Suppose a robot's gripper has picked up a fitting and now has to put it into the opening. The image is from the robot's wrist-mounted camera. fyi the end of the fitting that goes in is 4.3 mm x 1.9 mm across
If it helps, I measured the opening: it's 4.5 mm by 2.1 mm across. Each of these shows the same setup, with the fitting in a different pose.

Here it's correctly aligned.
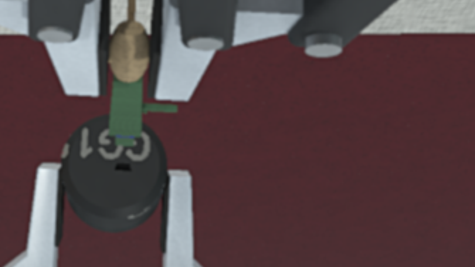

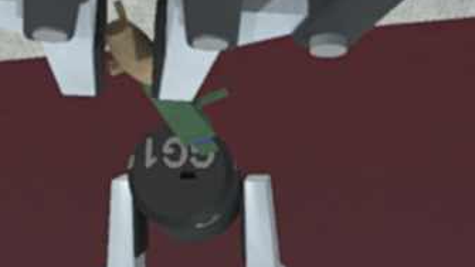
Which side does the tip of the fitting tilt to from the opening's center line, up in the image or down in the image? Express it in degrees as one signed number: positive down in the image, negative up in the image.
+2
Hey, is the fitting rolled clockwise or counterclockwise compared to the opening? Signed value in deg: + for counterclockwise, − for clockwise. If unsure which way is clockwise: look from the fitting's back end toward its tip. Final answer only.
+20
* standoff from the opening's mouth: 25 mm

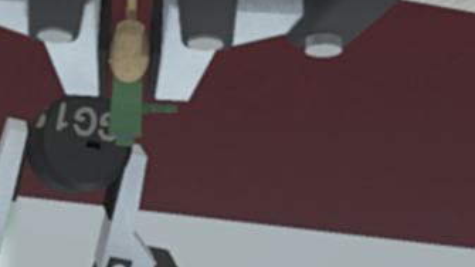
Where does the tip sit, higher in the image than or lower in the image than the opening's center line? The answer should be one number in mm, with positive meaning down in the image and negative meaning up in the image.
+3
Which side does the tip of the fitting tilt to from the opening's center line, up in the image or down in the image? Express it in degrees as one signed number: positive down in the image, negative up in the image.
+10
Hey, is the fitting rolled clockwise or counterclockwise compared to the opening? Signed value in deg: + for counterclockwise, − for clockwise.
+6
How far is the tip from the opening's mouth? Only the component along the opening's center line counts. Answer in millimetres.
Can't tell exactly from nearly end-on: about 38 to 64 mm. A look from the side would help.

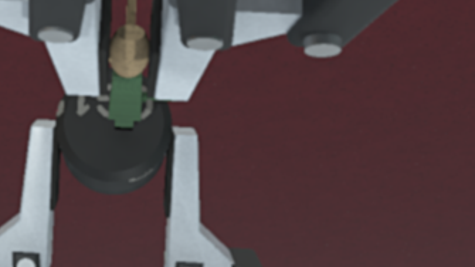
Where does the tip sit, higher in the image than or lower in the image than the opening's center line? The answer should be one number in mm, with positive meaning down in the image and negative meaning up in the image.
0
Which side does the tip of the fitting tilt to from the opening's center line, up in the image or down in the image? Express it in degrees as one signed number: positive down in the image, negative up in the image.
-1
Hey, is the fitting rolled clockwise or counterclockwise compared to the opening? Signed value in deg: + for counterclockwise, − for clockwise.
0
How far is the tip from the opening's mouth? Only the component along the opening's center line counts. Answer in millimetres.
Can't tell exactly from nearly end-on: about 0 to 21 mm. A look from the side would help.

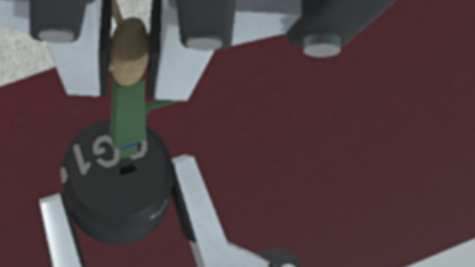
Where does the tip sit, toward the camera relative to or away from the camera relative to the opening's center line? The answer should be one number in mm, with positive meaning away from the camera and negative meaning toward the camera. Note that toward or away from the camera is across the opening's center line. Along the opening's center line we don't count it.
0
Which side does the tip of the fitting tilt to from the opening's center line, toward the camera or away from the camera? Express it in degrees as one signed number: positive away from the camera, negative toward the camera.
0
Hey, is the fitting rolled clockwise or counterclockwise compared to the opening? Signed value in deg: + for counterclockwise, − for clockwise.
0
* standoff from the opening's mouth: 14 mm

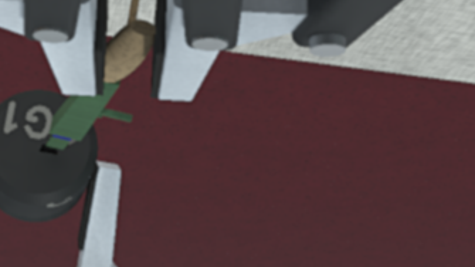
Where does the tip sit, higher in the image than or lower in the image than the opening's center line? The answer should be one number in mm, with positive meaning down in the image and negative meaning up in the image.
0
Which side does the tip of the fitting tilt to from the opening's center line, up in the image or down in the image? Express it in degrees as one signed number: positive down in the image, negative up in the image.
0
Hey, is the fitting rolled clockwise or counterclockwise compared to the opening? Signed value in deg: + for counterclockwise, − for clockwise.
-1
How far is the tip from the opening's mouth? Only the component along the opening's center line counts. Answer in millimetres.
Can't tell exactly from nearly end-on: about 0 to 21 mm. A look from the side would help.
